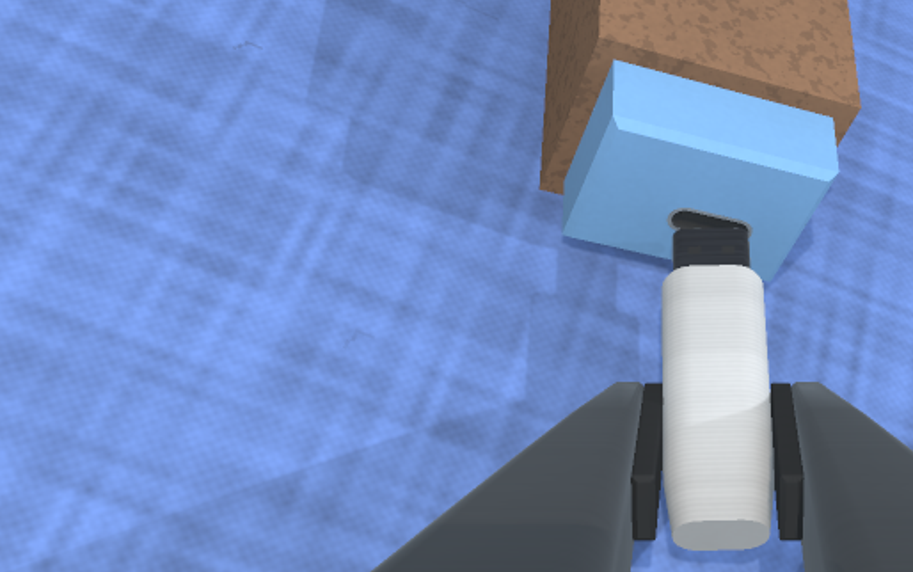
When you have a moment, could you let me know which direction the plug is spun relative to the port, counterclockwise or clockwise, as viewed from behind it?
Counterclockwise
